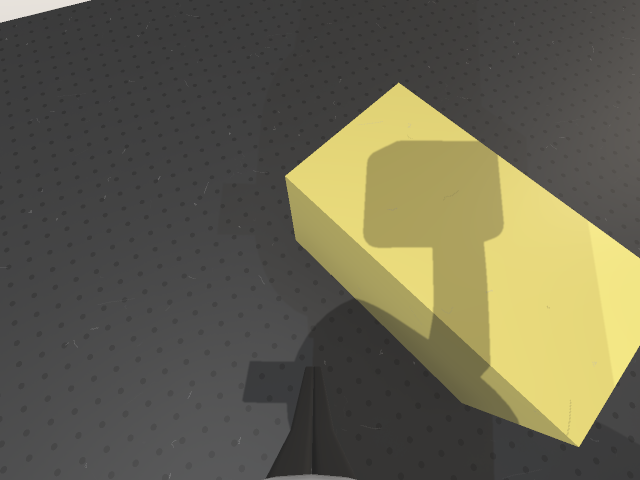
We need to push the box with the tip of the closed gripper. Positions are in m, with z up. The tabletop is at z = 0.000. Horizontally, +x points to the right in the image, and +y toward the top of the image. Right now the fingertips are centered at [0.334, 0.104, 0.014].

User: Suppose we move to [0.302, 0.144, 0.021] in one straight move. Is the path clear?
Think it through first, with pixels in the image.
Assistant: Path of the gripper's tip: [313, 371] to [248, 283]
Height above the table: 0.014 m to 0.021 m
Nothing is in the way.
Answer: Yes.

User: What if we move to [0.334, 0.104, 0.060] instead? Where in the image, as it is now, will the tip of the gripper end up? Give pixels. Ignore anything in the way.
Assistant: [313, 382]

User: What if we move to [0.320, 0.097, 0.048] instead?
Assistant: [273, 399]

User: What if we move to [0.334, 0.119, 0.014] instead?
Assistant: [313, 336]

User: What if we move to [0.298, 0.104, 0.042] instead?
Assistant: [218, 377]

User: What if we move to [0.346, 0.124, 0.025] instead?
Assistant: [339, 325]
